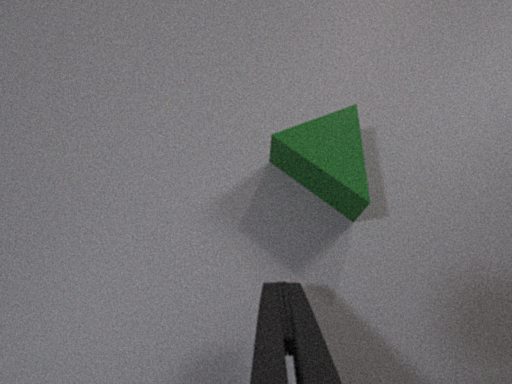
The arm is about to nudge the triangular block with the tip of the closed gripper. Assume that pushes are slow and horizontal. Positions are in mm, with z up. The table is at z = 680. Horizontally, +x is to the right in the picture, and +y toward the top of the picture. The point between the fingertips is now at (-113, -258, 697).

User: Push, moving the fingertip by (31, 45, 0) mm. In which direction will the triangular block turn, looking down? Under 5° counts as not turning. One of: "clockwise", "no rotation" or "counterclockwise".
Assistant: counterclockwise

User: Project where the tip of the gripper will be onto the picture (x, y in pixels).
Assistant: (349, 181)

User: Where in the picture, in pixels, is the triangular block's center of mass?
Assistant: (326, 158)

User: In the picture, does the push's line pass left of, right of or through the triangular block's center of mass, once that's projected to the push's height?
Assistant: Right of it

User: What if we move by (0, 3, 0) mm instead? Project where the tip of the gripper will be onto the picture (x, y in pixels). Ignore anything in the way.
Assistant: (280, 280)

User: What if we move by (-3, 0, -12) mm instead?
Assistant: (271, 293)

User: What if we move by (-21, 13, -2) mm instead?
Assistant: (226, 257)

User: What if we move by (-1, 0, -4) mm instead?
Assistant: (276, 290)
